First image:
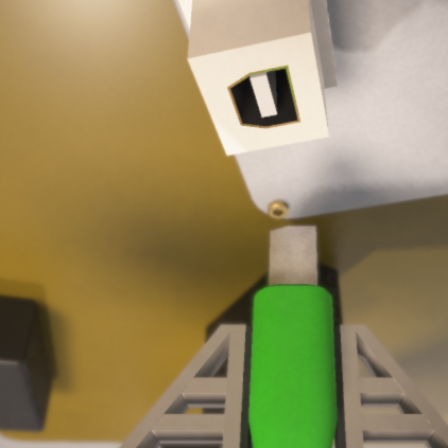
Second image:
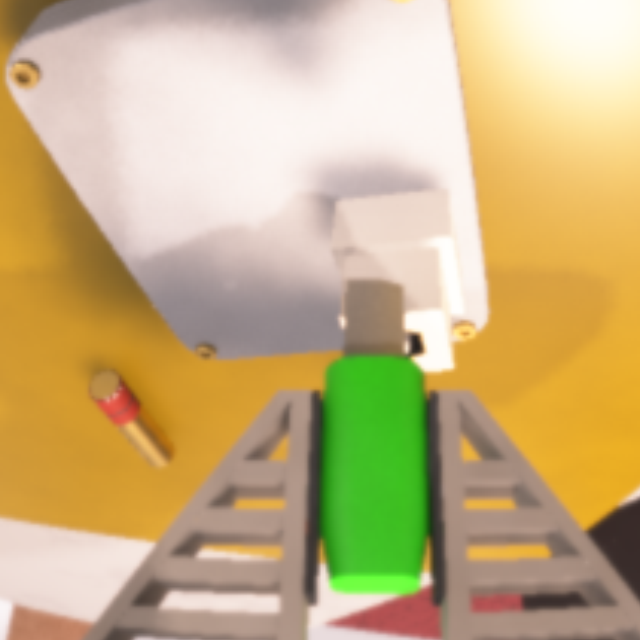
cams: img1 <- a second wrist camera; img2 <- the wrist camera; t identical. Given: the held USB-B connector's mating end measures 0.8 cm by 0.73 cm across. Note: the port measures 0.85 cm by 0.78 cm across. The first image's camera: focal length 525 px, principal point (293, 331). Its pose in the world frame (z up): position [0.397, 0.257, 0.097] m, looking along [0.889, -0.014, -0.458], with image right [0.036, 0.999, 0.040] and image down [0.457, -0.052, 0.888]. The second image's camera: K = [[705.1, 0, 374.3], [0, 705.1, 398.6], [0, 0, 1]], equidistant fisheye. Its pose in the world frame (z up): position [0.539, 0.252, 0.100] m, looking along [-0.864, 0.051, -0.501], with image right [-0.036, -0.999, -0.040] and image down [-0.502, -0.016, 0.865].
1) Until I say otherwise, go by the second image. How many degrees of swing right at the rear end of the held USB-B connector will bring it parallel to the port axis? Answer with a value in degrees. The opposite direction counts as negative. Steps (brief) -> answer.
Leading end at (374, 297)
30 mm back along its center line: (374, 519)
If it were straight, that would be at (363, 516)
The difference has a component of 10.9 px right
At about 9.2 px/mm, that's 10.9 / 9.2 = 1.2 mm
Its rear end leans asin(1.2 / 30) = 2° that way, so its leading end points left
=> -2

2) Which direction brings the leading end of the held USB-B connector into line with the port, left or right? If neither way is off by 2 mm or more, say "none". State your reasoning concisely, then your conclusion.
Leading end at (374, 297), port at (399, 345)
Gap along the axis ≈ 7.4 mm
Pushed straight in, it lands at (376, 254)
Its miss has a component of 25.3 px left
Scale that way ≈ 6.76 px/mm
Offset = 25.3 / 6.76 = 3.7 mm
=> Right

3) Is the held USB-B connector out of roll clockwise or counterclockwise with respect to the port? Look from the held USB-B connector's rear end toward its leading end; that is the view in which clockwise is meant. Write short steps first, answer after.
Across its leading end, its midline runs from (346, 297) to (402, 297)
Matched to the port, that would run from (347, 300) to (402, 293)
So it's rolled about 11° clockwise
=> Clockwise

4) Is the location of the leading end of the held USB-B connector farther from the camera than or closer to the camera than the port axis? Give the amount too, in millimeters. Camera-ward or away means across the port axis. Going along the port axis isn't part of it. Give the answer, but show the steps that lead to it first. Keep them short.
The second image: leading end at (374, 297), port at (399, 345)
The first image: leading end at (293, 240), port at (264, 101)
Let g be the gap along the axis, d the offset away from the second image's camera, and s the offset to the right in the second image
s ≈ -3.7 mm
In the second image it looks -6.1 mm out along the axis: 0.82 g + 0.57 d + 0.01 s = -6.1
In the first image it looks 21.3 mm out along the axis: 0.63 g - 0.78 d + 0.02 s = 21.3
Solving: g = 7.5 mm, d = -21.4 mm
=> Closer, 21.4 mm

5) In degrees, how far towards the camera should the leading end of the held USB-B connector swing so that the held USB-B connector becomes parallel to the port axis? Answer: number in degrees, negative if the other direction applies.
-1

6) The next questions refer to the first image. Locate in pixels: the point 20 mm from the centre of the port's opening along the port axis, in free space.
(266, 216)

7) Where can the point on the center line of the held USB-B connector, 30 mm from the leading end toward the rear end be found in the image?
(293, 412)

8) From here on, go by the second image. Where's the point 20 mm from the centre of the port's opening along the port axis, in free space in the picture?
(396, 457)

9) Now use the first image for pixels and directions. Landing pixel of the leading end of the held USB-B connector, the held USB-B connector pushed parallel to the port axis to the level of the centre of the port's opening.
(291, 206)

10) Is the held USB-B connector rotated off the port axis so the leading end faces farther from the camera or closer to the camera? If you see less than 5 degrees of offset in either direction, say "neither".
neither
